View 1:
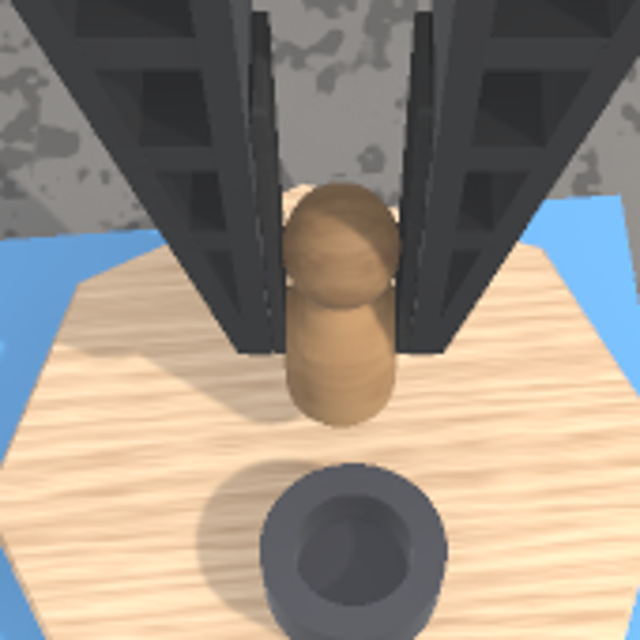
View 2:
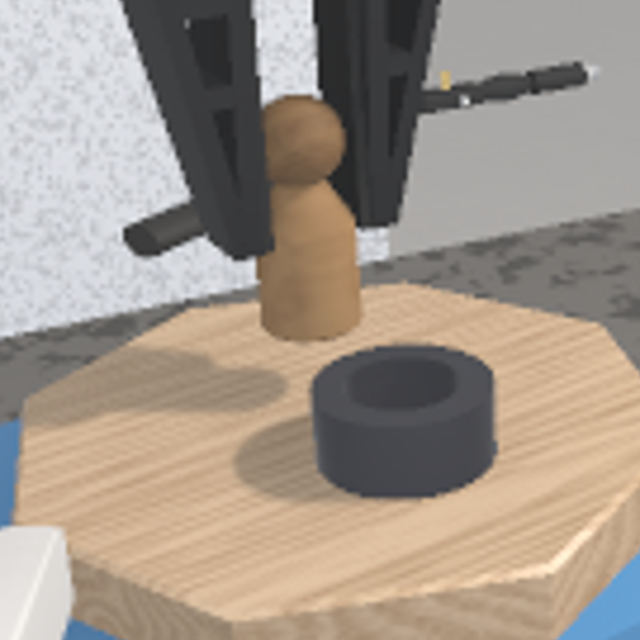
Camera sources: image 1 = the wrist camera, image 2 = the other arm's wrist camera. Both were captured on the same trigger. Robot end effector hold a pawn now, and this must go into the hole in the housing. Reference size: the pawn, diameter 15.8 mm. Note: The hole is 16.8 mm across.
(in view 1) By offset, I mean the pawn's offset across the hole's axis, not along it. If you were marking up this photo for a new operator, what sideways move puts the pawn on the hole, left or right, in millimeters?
Right, 2 mm

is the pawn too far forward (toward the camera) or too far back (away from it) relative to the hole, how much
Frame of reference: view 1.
too far back, 26 mm

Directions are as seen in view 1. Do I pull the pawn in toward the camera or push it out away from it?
Pull it in toward the camera, 26 mm.

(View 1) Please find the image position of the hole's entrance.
(353, 549)

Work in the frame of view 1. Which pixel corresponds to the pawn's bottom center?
(340, 379)

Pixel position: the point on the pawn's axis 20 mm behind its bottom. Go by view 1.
(341, 296)

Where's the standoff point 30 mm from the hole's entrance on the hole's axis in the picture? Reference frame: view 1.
(356, 447)

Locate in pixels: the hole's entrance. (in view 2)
(401, 383)

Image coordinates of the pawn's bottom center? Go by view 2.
(312, 322)

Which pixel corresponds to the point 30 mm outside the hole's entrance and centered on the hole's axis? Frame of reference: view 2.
(389, 182)

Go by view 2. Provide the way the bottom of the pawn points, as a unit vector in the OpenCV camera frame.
[0.05, 0.92, 0.40]

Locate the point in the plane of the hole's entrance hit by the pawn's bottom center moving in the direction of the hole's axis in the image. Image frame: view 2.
(312, 323)

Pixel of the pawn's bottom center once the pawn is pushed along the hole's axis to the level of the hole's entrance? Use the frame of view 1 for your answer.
(340, 380)

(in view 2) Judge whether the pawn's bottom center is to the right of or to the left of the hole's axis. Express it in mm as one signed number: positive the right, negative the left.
-13

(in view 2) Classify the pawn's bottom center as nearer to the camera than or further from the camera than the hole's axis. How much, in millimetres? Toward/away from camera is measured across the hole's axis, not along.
23 mm further

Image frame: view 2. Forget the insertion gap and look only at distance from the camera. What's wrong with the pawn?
Too far from the camera.
